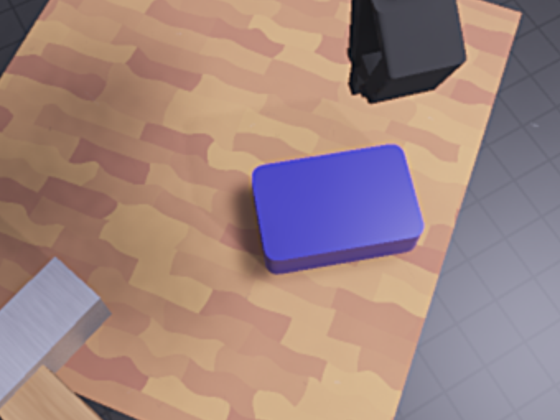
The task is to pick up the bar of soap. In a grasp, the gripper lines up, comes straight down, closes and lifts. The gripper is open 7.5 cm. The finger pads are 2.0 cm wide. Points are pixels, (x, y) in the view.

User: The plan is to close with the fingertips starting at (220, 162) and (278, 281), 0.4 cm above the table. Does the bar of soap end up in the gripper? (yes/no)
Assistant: no
